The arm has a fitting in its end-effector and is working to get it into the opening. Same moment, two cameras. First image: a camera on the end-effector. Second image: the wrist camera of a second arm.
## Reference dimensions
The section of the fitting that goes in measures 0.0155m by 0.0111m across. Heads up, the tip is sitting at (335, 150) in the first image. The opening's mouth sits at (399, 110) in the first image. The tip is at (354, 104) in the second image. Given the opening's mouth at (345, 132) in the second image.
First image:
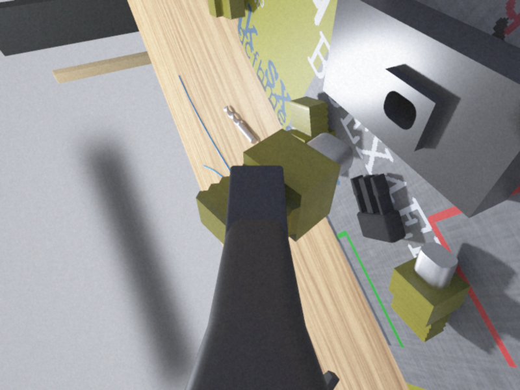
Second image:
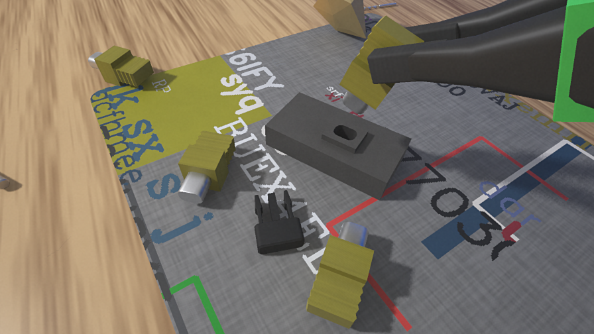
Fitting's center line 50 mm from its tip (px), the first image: (224, 230)
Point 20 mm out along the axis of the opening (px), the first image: (355, 124)
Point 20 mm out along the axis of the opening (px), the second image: (350, 109)
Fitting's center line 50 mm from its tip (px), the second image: (399, 35)
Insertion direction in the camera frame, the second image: [-0.04, 0.64, 0.77]
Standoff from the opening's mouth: 29 mm
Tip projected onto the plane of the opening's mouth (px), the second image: (346, 139)
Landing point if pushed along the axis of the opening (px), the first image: (401, 127)
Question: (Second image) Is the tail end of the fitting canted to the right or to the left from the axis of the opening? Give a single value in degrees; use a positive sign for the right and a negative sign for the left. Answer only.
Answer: +16
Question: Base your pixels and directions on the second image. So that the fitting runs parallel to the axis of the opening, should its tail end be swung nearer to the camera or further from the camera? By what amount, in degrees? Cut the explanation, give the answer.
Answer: Further, 6 degrees
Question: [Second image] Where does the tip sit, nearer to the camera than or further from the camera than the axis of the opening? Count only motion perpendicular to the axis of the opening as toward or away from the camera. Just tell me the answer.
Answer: Nearer
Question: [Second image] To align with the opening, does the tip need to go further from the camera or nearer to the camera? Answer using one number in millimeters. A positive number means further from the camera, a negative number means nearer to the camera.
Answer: +6
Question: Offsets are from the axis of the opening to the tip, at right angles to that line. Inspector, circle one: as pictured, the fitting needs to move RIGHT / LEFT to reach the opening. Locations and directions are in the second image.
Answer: Left
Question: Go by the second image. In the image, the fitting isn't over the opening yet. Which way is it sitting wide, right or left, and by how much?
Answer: Right, 2 mm
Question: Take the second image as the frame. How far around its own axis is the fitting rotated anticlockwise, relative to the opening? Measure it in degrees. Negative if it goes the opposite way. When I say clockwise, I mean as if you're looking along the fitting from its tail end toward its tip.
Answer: 0
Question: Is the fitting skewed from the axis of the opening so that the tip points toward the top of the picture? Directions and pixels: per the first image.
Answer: Yes
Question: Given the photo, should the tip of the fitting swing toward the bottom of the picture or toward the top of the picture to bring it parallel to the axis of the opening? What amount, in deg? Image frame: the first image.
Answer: Down, 13 degrees
